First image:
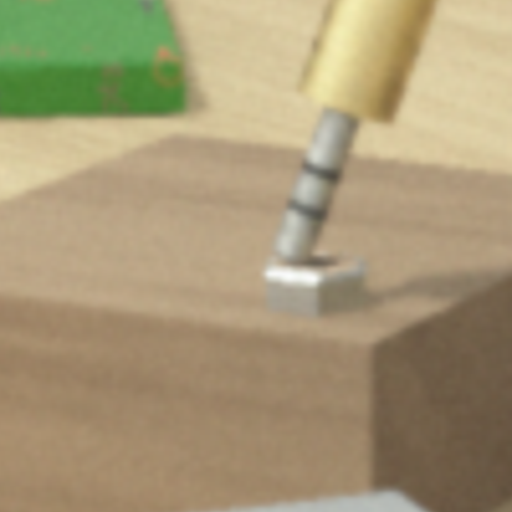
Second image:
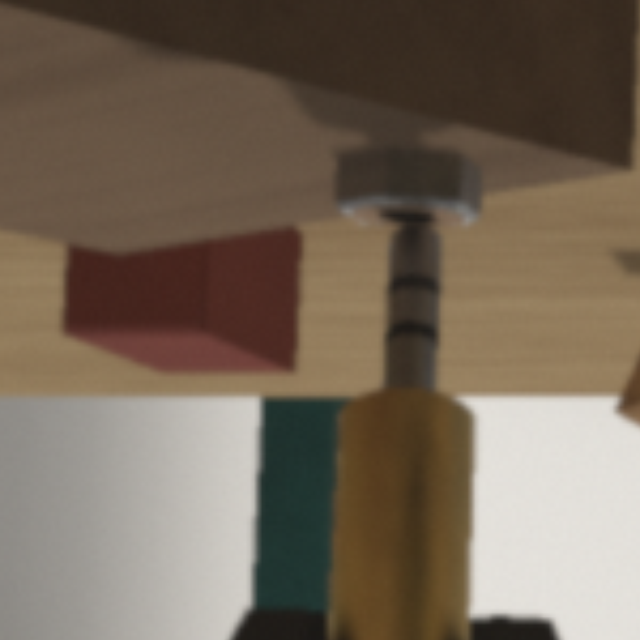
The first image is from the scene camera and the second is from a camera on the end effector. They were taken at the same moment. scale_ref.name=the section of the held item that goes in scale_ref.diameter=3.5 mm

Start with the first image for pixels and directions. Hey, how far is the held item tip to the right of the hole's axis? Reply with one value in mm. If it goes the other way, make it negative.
-2.3

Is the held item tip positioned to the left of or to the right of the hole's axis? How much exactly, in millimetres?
2.3 mm left

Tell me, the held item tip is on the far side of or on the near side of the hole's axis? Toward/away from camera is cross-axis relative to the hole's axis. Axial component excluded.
near side

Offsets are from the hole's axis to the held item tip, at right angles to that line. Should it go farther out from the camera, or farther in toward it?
Farther out from the camera, 1.2 mm.

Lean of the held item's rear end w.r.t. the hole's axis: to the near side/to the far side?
far side

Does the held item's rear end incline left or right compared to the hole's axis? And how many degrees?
20 deg right

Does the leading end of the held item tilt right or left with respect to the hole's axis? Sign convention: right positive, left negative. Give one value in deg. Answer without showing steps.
-20
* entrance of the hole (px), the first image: x=316, y=263
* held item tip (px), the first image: x=289, y=260
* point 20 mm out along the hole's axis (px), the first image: x=314, y=33
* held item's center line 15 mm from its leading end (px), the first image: x=349, y=95
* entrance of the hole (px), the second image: x=407, y=216
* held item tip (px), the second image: x=416, y=232
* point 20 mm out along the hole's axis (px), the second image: x=394, y=521
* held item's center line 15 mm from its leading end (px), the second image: x=407, y=434
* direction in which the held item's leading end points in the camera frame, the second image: [0.03, -0.92, 0.39]
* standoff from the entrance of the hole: 0.6 mm
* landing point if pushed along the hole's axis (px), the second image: x=416, y=224
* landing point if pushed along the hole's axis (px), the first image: x=289, y=266

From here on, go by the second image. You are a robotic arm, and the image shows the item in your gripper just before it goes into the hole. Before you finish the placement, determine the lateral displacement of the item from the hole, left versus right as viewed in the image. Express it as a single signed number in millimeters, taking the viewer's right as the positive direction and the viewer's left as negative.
+0.6 mm
